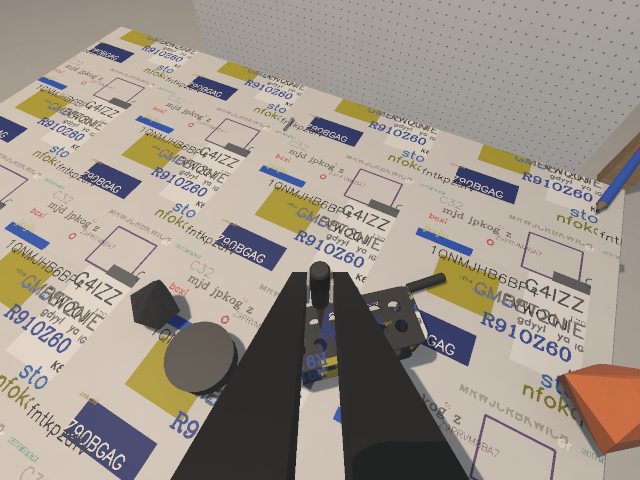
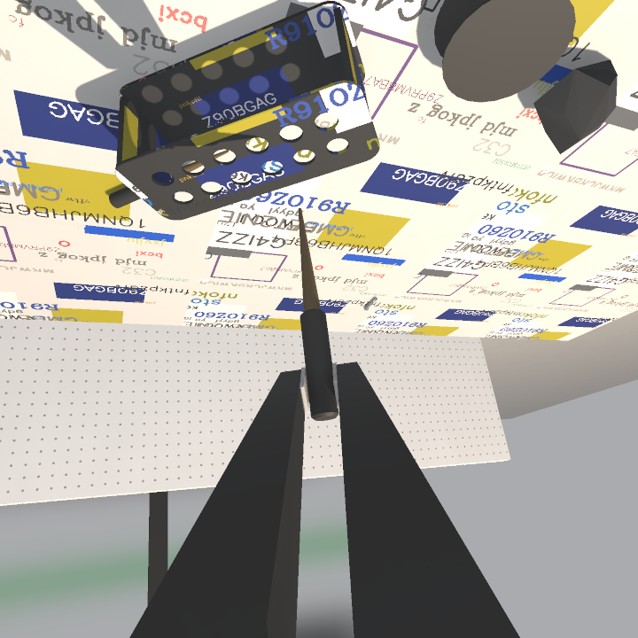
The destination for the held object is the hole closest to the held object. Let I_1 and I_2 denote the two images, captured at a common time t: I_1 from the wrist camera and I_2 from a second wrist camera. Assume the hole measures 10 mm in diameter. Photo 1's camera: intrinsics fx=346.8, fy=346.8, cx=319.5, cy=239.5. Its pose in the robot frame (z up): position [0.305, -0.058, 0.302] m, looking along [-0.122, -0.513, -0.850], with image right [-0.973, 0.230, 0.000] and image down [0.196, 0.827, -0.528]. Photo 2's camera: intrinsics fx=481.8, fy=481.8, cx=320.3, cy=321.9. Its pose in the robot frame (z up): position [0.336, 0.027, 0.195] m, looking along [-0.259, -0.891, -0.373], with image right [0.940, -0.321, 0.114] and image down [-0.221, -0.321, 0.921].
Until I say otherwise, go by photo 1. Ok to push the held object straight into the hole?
Yes. It's lined up and straight, so push it straight in.
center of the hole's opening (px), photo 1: [320, 345]
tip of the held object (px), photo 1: [320, 328]
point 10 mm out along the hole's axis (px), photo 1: [320, 341]
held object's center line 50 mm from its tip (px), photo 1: [320, 298]
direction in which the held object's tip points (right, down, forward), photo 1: [0.00, 0.53, 0.85]
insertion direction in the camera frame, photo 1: [0.00, 0.53, 0.85]
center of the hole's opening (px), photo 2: [291, 134]
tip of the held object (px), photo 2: [299, 209]
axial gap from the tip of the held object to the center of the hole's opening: 37.1 mm
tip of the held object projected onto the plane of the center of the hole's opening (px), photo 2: [291, 136]
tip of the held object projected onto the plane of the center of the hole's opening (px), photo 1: [320, 343]
